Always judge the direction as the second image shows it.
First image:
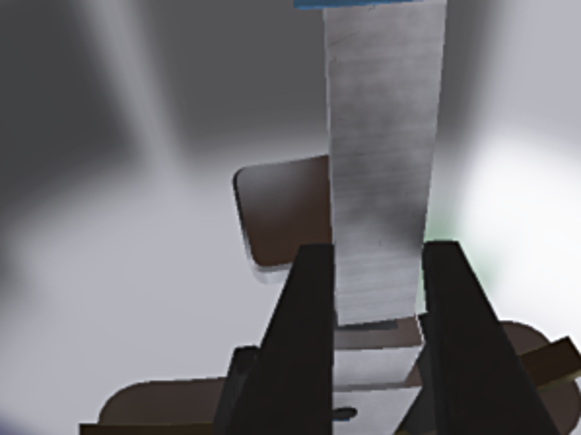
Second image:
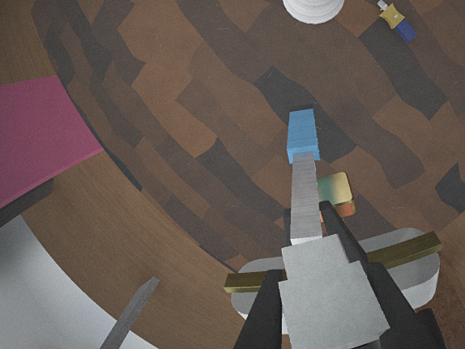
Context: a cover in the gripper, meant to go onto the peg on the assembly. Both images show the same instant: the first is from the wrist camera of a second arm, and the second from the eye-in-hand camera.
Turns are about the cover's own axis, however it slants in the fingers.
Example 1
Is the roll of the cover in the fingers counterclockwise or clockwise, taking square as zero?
Counterclockwise
